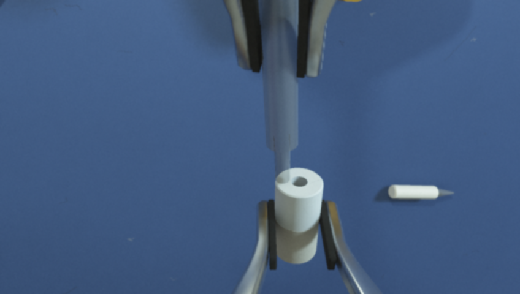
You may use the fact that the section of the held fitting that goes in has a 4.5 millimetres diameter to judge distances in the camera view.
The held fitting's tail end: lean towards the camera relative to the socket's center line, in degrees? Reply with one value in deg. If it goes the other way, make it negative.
0

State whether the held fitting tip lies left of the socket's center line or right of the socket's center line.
left

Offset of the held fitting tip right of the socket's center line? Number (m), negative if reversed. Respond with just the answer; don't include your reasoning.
-0.0050

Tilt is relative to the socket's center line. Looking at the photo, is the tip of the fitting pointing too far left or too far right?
It's pointing too far right.

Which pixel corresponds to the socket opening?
(299, 181)

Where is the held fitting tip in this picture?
(282, 179)

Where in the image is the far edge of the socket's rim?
(299, 176)

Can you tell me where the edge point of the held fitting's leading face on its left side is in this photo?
(275, 179)

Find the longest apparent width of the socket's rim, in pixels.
17

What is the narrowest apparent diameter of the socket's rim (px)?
10

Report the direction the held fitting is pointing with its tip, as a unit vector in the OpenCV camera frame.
[0.05, 0.84, 0.54]

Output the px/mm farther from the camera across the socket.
2.0

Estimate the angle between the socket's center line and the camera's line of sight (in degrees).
52

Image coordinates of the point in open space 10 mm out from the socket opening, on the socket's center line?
(301, 154)

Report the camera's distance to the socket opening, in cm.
11.9 cm

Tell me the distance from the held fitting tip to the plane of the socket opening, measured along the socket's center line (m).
0.0008

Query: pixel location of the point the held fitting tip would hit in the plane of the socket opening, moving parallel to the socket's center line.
(282, 181)
